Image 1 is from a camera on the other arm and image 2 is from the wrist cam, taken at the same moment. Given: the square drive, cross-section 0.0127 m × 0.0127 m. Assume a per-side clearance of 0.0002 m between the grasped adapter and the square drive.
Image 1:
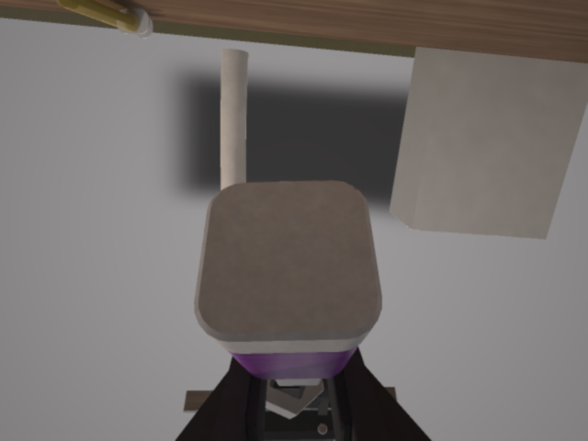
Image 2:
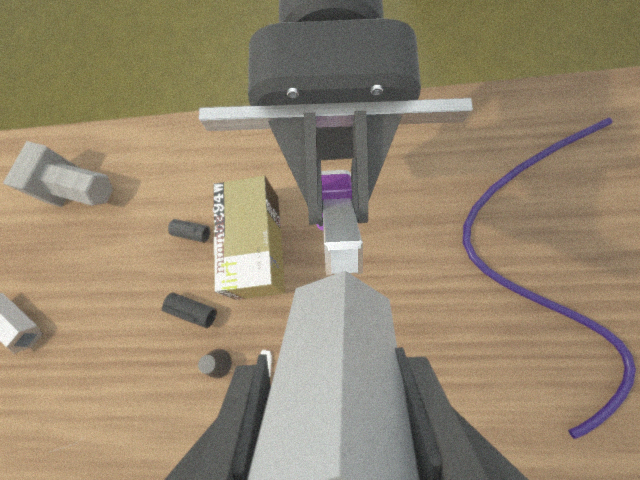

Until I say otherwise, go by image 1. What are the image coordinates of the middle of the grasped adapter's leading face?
(291, 375)
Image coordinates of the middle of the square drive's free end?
(298, 363)
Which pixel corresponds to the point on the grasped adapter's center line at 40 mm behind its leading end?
(286, 386)
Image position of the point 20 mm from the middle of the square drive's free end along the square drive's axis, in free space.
(299, 372)
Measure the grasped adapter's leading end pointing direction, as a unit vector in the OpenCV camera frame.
[0.06, -0.52, -0.85]
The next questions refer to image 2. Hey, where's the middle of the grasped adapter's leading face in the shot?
(339, 315)
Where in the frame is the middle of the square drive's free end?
(344, 261)
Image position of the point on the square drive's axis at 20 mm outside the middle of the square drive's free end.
(349, 295)
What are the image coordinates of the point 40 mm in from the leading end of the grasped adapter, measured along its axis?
(332, 466)
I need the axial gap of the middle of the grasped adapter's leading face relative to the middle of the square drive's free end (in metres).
0.0286 m
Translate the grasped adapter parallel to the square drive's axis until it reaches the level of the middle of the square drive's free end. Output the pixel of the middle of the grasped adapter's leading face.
(334, 262)
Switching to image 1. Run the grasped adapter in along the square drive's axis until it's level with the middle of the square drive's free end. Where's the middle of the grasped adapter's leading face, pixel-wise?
(288, 363)
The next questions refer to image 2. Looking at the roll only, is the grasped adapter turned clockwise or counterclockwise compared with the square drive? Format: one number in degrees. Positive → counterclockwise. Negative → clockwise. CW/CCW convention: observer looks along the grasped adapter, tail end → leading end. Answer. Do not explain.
22
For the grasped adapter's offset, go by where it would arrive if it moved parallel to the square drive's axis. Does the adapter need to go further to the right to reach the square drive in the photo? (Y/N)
Y
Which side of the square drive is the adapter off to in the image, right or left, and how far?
Left, 3.3 mm
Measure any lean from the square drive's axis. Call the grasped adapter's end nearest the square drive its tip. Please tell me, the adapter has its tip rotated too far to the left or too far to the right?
Too far to the right.
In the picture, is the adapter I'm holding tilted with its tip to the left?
No
